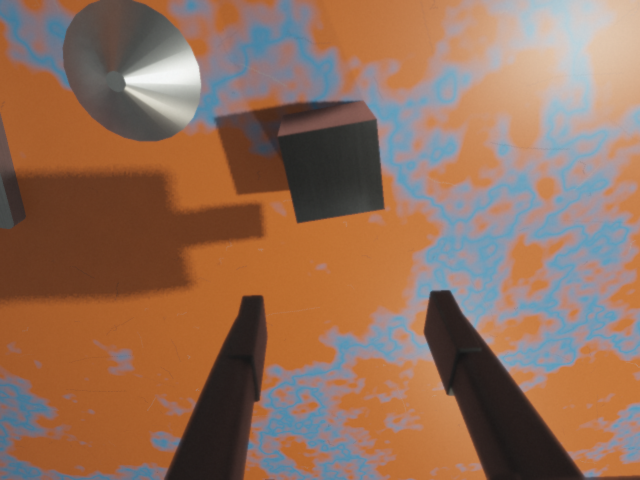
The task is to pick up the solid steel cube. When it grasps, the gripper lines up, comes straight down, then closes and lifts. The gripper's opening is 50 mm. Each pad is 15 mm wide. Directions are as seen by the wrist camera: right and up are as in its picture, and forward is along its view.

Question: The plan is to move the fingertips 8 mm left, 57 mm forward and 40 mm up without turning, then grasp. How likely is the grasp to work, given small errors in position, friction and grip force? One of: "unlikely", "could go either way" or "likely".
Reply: unlikely

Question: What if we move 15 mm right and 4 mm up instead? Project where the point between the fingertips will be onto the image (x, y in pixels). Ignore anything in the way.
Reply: (395, 301)

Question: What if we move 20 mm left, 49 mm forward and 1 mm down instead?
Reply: (293, 294)

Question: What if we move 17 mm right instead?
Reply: (400, 314)

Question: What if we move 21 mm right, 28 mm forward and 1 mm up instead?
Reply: (394, 297)
